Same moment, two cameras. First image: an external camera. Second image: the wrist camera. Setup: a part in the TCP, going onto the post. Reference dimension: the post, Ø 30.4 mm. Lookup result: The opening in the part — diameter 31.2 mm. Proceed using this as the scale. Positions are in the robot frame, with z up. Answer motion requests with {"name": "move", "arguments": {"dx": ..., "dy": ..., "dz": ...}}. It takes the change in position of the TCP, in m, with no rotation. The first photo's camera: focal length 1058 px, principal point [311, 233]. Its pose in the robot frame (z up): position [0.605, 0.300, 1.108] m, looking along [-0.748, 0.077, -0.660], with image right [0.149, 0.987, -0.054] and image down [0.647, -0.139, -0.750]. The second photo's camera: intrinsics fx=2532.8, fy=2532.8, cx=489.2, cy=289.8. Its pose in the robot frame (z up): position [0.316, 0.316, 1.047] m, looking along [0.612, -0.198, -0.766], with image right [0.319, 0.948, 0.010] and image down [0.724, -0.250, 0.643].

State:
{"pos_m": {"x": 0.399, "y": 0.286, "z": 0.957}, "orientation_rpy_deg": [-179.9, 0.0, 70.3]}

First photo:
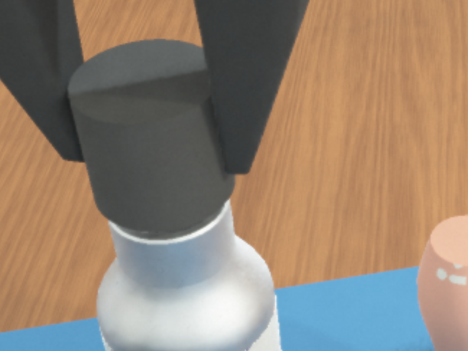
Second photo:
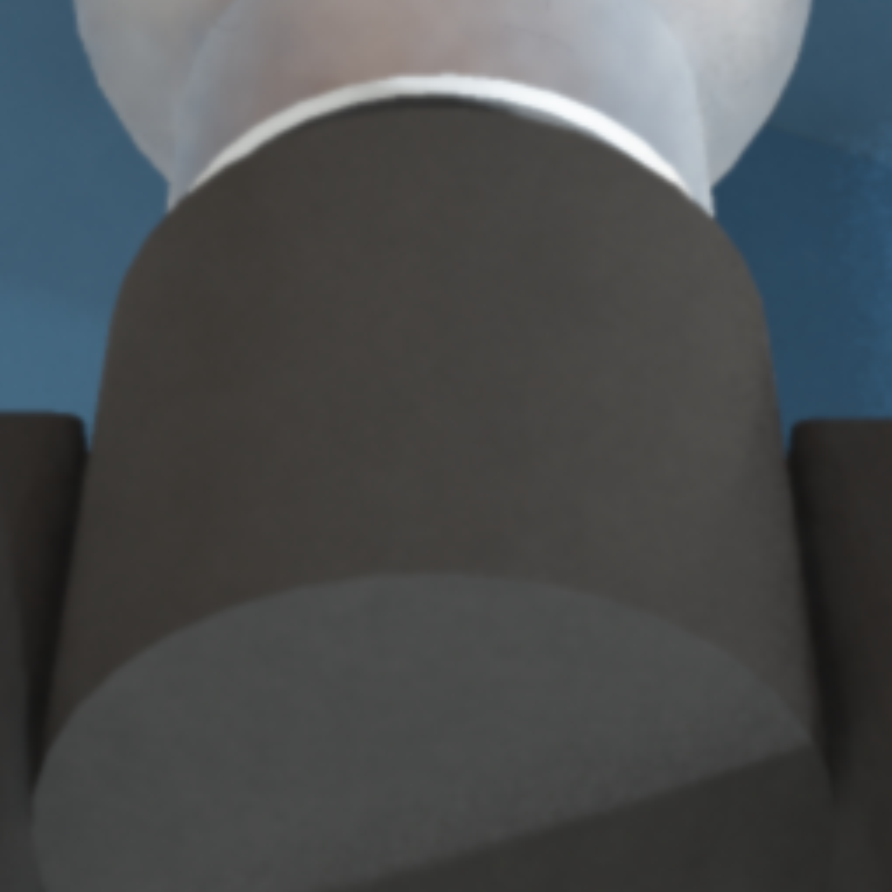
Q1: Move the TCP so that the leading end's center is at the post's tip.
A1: {"name": "move", "arguments": {"dx": 0.000, "dy": 0.000, "dz": -0.005}}
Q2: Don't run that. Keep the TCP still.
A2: {"name": "move", "arguments": {"dx": 0.000, "dy": 0.000, "dz": 0.000}}
